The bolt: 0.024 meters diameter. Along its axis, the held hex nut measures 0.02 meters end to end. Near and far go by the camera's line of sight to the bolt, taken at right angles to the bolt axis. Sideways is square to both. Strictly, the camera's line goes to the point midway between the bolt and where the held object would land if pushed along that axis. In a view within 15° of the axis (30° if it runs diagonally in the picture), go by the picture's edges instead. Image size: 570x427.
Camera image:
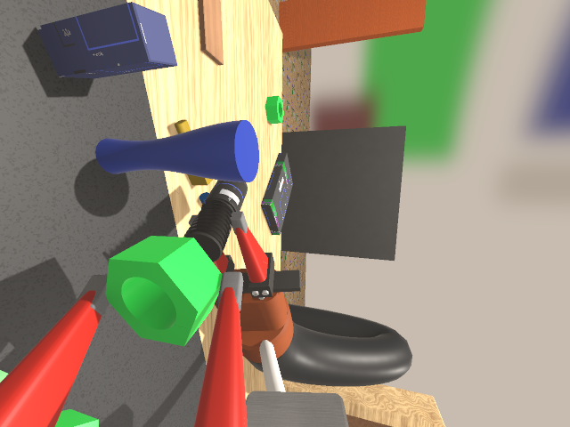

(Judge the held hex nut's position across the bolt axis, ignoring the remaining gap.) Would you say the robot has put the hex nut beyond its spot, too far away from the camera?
No

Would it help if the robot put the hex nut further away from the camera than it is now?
Yes

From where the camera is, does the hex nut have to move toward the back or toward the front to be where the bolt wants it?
back

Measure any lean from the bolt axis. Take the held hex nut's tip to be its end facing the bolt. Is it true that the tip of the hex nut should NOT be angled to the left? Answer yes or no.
no

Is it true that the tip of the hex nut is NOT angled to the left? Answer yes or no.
yes

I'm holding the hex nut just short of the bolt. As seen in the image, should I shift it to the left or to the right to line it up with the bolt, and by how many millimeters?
To the right, 3 mm

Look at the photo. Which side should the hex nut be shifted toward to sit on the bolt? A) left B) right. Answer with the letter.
B

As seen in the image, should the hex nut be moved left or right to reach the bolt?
Right

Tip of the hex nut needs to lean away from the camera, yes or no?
No
